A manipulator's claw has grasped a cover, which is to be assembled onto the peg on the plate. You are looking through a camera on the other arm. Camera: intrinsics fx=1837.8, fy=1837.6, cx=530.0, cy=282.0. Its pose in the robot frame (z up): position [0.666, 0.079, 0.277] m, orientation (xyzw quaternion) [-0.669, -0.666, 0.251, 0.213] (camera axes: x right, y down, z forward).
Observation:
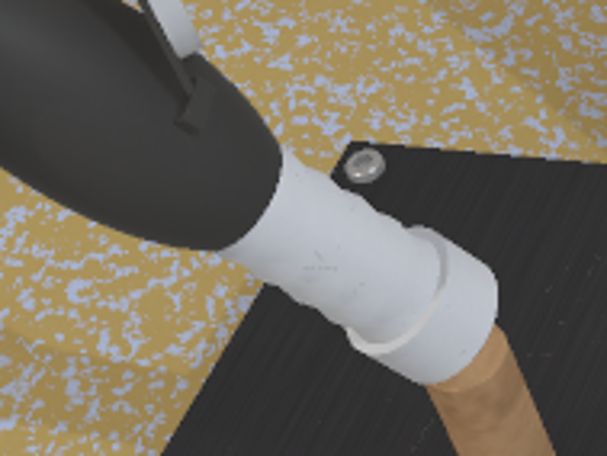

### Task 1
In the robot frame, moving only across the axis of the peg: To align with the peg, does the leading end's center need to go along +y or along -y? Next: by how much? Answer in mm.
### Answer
+y, 0.1 mm

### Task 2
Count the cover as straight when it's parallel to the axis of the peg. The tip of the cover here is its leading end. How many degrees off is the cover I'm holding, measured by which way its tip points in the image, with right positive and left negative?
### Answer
26°

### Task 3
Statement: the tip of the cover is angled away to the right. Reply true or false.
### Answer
true

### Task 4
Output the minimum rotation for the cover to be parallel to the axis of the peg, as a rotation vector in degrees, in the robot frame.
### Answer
[-24, -9, -4]

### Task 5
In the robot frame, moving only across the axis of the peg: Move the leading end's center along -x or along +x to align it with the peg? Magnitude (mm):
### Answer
+x, 0.3 mm

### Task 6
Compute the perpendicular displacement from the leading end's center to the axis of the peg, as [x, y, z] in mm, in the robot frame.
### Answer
[0.3, 0.1, 0.1]

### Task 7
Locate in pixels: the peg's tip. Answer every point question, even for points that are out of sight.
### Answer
(457, 343)

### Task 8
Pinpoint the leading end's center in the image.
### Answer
(447, 322)

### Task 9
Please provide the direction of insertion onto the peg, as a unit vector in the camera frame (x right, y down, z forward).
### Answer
[0.26, 0.66, 0.70]

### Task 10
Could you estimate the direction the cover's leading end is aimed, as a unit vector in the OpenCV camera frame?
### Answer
[0.63, 0.42, 0.65]

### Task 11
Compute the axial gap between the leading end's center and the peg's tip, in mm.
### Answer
3.2 mm

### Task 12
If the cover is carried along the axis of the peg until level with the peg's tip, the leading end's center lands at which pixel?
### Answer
(456, 341)
